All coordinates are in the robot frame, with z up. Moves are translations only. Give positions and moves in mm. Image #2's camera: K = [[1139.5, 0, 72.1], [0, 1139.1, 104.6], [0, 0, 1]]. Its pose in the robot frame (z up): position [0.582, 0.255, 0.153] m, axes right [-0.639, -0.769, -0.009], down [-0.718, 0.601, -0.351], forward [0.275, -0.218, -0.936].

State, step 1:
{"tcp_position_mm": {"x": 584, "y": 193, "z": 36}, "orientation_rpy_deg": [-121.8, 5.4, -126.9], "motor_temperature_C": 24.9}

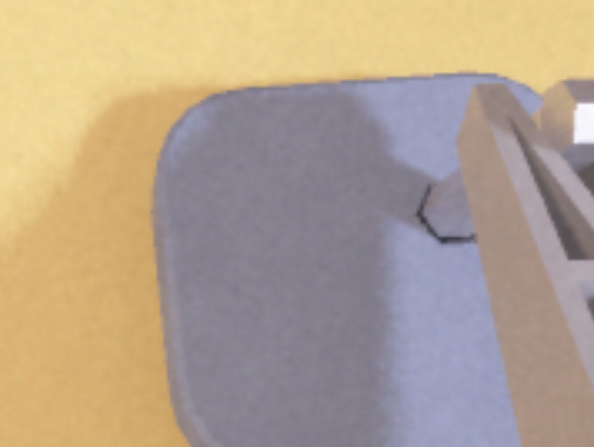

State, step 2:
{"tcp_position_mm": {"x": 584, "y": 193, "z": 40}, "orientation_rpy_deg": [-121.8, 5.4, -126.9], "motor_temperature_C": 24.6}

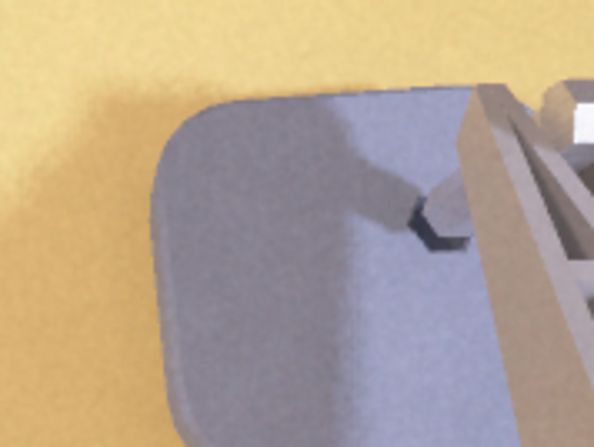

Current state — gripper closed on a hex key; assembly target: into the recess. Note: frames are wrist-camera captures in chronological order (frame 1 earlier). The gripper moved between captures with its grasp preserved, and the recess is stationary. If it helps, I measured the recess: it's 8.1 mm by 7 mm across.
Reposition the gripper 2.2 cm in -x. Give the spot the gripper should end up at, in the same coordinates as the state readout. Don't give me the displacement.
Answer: {"x": 562, "y": 193, "z": 40}
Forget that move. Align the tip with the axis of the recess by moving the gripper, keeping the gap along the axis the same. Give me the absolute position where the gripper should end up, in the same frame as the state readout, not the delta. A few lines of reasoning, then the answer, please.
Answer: Now at {"x": 584, "y": 193, "z": 40}
Move by {"x": 0, "y": -1, "z": 0}
x: 584 + 0 = 584
y: 193 - 1 = 192
z: 40 + 0 = 40
Final answer: {"x": 584, "y": 192, "z": 40}
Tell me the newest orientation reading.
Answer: [-121.8, 5.4, -126.9]
